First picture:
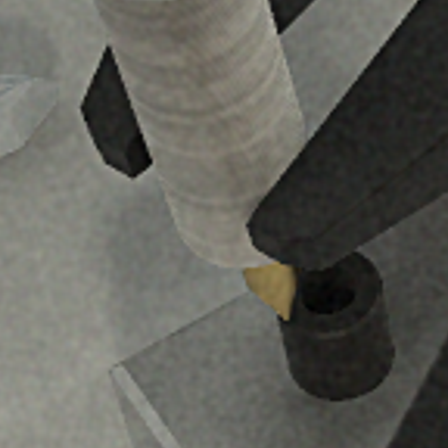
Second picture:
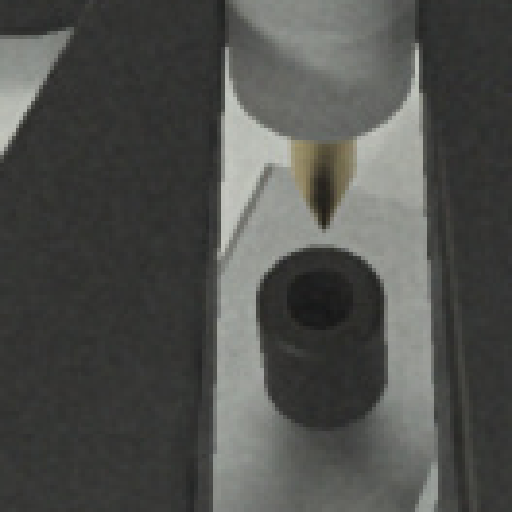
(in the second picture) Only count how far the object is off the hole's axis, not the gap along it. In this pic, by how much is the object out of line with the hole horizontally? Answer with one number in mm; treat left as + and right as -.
-0.6 mm
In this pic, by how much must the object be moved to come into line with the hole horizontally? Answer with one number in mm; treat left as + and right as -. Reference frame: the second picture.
+0.6 mm
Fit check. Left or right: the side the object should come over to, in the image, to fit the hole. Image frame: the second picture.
Left
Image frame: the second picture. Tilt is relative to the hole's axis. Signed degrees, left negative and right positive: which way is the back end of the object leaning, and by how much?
+2°
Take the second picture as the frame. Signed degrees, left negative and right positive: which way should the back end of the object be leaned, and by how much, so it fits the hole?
-2°
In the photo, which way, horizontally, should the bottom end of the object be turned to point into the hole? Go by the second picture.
Right
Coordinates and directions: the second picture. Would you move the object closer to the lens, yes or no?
Yes
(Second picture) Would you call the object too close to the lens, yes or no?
No
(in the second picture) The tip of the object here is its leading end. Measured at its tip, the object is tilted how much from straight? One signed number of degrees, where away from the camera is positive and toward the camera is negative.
-2°
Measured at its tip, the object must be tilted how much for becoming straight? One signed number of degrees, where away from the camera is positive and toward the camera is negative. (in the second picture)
+2°
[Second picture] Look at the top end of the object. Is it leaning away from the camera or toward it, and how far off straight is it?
Away from the camera, 2 degrees
